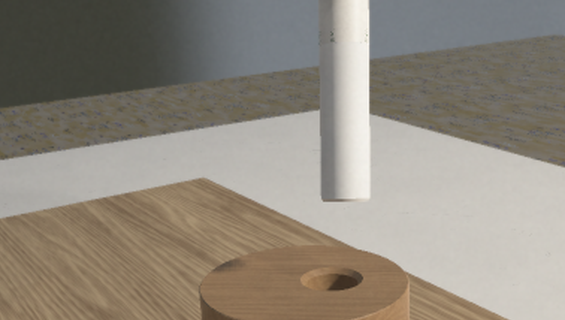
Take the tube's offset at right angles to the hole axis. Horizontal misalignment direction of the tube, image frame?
right
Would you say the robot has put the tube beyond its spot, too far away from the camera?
No
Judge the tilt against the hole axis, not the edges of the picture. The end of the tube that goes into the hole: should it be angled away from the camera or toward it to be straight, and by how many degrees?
Away from the camera, 16.0°
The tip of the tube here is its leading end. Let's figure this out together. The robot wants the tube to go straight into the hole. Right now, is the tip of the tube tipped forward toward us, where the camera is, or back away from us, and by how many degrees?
Forward toward us, 16.0 degrees.
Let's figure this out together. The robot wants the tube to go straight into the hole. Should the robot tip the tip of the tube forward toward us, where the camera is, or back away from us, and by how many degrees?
Back away from us, 16.0 degrees.
